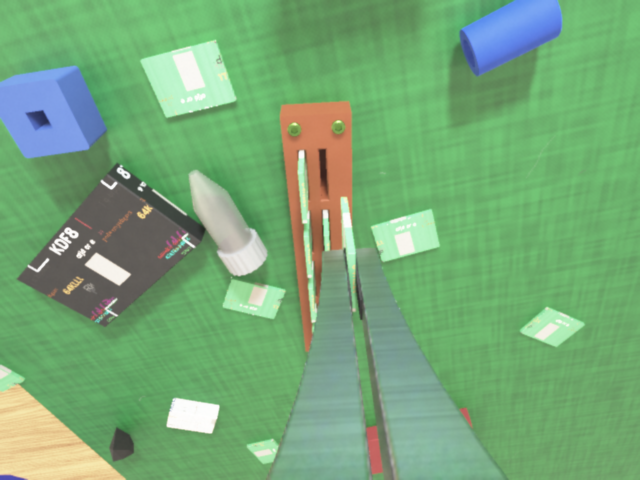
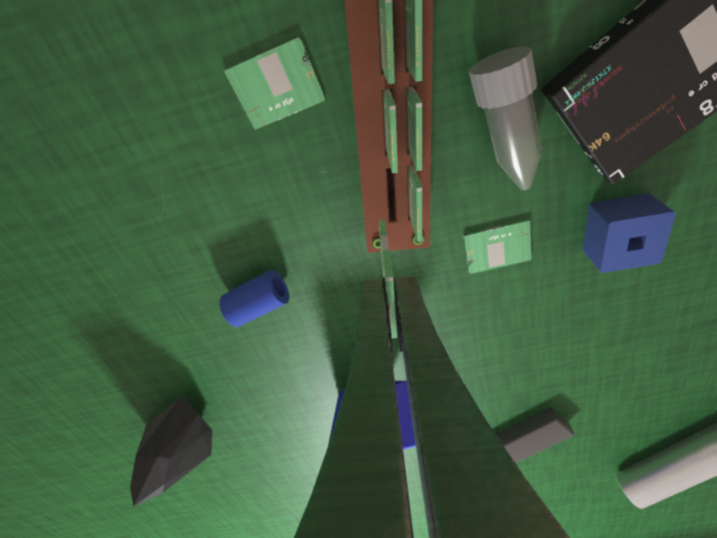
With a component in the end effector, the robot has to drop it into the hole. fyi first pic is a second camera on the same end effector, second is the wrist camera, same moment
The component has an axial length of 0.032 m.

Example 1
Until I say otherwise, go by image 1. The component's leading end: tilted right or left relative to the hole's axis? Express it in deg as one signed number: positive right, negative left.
-0.6

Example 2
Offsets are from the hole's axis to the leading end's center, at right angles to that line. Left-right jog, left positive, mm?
6.8 mm

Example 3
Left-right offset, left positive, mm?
-6.8 mm
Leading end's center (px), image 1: [344, 225]
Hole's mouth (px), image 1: [323, 175]
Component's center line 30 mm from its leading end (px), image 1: [351, 279]
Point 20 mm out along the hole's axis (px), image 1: [324, 199]
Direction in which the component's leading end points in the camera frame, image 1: [-0.03, -0.59, 0.81]
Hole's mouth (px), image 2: [391, 196]
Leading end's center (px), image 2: [383, 249]
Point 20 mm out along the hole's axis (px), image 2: [396, 218]
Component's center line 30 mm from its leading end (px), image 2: [391, 305]
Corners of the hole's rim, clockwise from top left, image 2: [386, 168], [394, 168], [396, 221], [389, 221]
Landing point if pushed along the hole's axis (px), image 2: [375, 198]
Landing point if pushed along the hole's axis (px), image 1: [338, 174]

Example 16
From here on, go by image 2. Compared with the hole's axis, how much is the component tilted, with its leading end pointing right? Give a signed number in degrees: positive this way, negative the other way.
0.6
